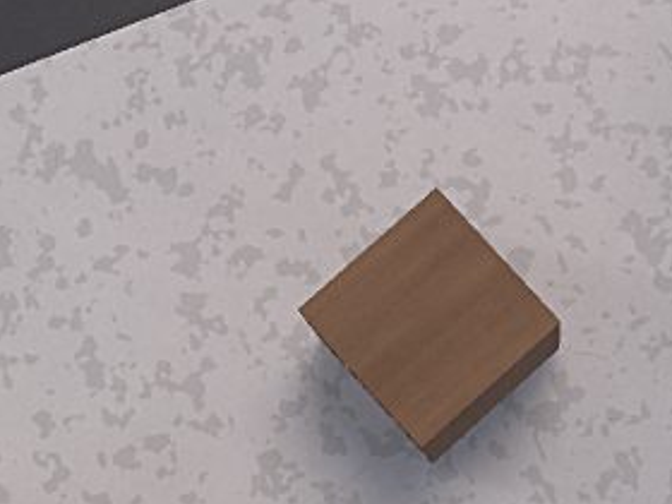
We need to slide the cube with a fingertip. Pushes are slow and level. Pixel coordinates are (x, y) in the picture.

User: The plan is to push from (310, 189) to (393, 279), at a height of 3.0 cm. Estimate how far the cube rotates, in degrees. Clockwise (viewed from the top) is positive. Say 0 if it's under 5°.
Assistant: 0
